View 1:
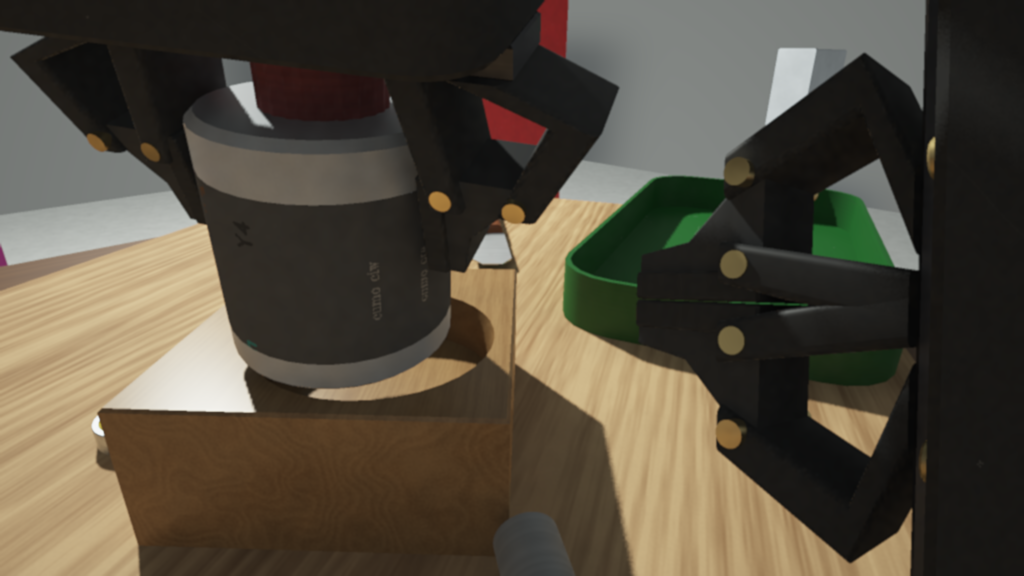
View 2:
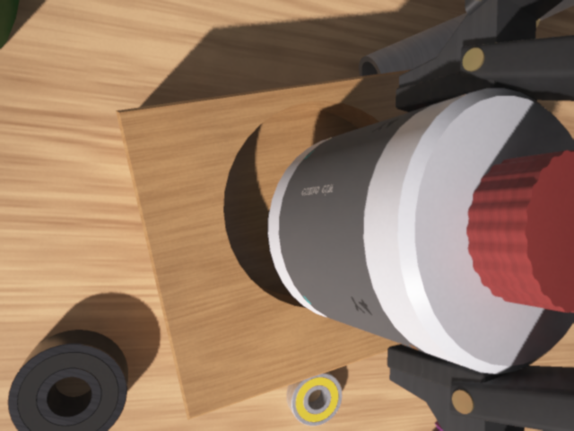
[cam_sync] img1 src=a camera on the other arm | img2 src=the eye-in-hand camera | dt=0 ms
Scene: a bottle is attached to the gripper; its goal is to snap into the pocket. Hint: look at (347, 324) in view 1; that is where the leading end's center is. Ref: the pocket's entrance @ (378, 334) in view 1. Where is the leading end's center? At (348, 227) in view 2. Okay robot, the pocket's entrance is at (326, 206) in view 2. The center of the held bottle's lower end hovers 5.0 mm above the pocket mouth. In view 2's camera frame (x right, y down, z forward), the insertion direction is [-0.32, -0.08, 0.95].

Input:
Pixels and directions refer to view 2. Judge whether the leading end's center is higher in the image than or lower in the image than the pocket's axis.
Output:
Lower
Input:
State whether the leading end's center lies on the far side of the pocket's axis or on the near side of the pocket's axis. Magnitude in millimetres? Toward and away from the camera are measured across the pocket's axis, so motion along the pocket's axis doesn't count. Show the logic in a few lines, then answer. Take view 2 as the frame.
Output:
View 2: leading end at (348, 227), pocket at (326, 206)
View 1: leading end at (347, 324), pocket at (378, 334)
Let g be the gap along the axis, d the offset away from view 2's camera, and s the offset downward in view 2
s ≈ 5.3 mm
In view 2 it looks 7.8 mm out along the axis: 0.39 g + 0.92 d - 0.04 s = 7.8
In view 1 it looks 3.6 mm out along the axis: 0.89 g - 0.36 d + 0.27 s = 3.6
Solving: g = 5.1 mm, d = 6.6 mm
Final answer: 6.6 mm to the far side
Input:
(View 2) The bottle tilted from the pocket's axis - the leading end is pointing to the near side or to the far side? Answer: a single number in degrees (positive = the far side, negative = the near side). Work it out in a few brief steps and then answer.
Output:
If it were straight, the bottle would be seen about 26° from end-on
It's seen about 34° from end-on
Its back end leans 34 - 26 = 8° to the far side, so its leading end points to the near side
Final answer: -8
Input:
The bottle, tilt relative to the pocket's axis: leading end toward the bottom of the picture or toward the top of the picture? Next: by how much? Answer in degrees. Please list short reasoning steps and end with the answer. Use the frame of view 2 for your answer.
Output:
Leading end at (348, 227)
50 mm back along its center line: (476, 229)
If it were straight, that would be at (450, 251)
The difference has a component of 25.9 px toward the top of the picture
At about 4.65 px/mm, that's 25.9 / 4.65 = 5.6 mm
Its back end leans asin(5.6 / 50) = 6° that way, so its leading end points toward the bottom of the picture
Final answer: 6° down
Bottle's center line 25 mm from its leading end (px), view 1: (339, 244)
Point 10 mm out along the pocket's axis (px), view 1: (375, 303)
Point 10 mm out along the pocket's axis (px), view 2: (339, 208)
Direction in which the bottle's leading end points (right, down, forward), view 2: [-0.45, 0.01, 0.89]
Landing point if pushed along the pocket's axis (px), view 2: (341, 226)
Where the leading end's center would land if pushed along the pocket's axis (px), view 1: (348, 340)
